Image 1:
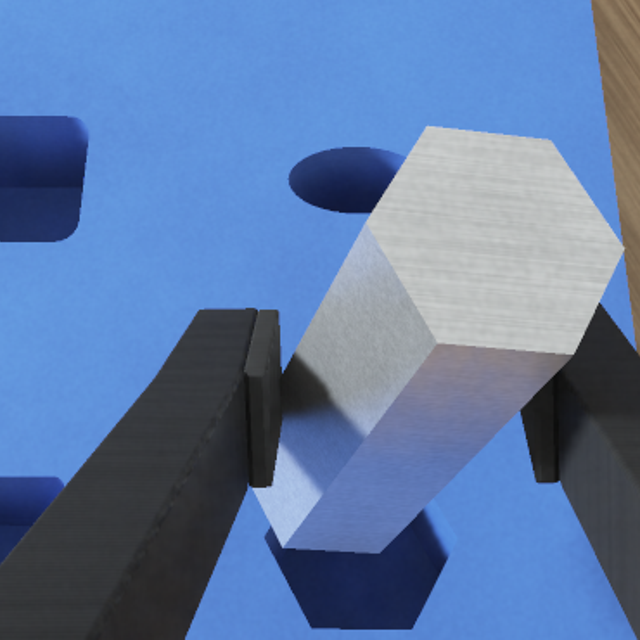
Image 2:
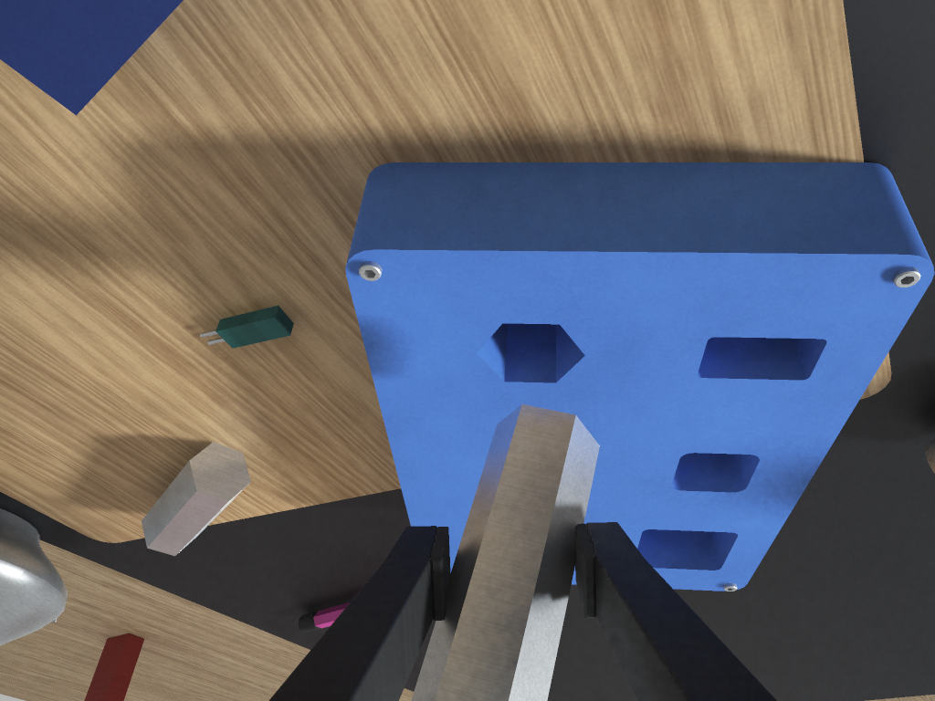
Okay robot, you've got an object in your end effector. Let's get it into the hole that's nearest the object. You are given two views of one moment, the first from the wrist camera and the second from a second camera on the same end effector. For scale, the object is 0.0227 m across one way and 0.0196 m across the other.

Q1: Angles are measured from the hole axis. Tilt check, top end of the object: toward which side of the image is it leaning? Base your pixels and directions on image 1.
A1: Right
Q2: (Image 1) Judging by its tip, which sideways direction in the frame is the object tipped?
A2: Left
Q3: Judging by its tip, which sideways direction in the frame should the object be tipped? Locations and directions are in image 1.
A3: Right
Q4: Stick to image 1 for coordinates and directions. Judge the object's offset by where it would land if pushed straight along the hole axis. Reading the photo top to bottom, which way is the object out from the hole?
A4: Toward the top
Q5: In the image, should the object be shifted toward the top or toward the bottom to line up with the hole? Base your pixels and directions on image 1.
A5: Toward the bottom
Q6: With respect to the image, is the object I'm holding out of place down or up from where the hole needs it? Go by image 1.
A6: up
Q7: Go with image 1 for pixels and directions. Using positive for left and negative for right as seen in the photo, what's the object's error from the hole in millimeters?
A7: +4.0 mm
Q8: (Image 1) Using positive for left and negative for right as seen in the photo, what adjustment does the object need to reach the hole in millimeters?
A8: -4.0 mm
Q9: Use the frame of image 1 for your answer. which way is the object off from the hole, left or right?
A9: left
